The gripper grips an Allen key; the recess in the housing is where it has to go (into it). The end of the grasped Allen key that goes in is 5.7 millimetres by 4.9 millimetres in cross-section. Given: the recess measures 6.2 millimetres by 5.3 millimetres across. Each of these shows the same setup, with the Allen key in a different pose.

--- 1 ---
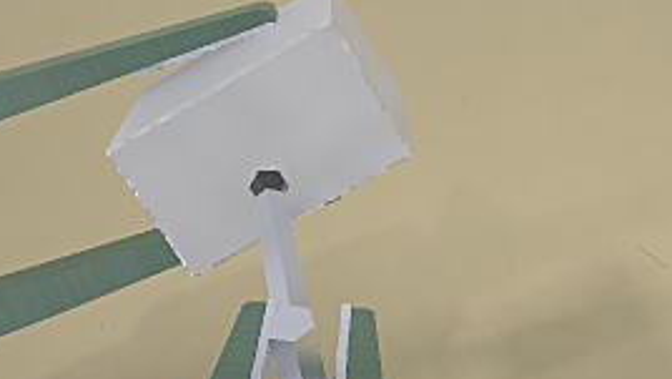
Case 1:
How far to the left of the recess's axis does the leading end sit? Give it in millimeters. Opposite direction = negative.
-0.5
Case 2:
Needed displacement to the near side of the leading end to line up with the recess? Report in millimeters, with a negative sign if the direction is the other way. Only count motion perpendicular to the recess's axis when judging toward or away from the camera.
+1.5
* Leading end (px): [270, 202]
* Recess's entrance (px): [269, 187]
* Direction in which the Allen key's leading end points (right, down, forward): [-0.17, -0.41, 0.89]

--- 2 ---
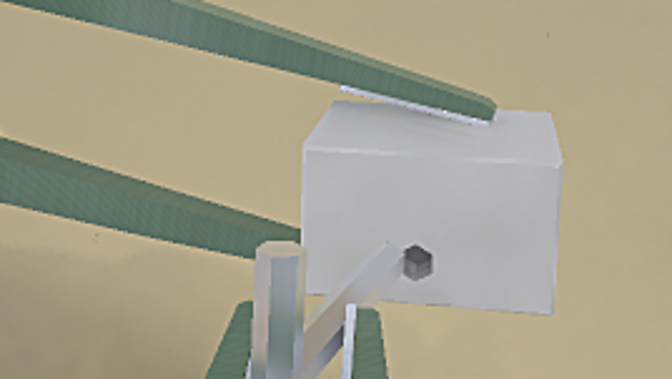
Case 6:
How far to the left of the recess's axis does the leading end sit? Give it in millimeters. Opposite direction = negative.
+4.0
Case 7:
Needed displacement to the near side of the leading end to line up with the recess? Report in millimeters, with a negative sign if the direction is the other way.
-1.7
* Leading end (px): [389, 259]
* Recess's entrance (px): [415, 263]
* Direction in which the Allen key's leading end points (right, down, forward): [0.33, -0.10, 0.94]

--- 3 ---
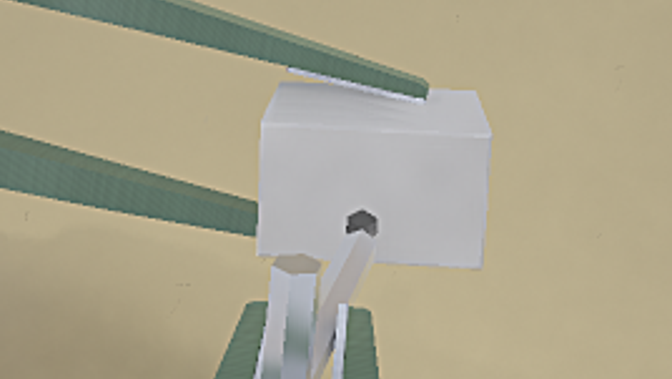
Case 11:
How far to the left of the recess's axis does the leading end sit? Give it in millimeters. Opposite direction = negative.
0.0
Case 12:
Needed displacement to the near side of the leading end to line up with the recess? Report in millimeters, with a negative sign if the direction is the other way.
-5.2
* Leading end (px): [360, 246]
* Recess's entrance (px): [361, 225]
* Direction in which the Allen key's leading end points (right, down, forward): [0.22, -0.17, 0.96]

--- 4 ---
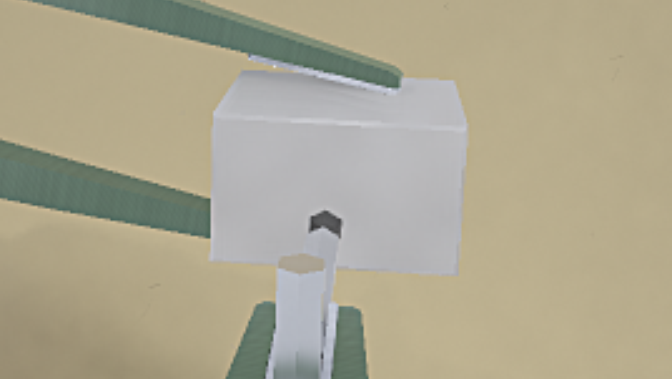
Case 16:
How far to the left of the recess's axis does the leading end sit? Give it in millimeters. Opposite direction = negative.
0.0
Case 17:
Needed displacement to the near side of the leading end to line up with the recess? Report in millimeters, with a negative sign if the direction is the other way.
0.0
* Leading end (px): [322, 243]
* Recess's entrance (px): [324, 228]
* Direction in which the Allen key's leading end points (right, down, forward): [0.05, -0.17, 0.98]
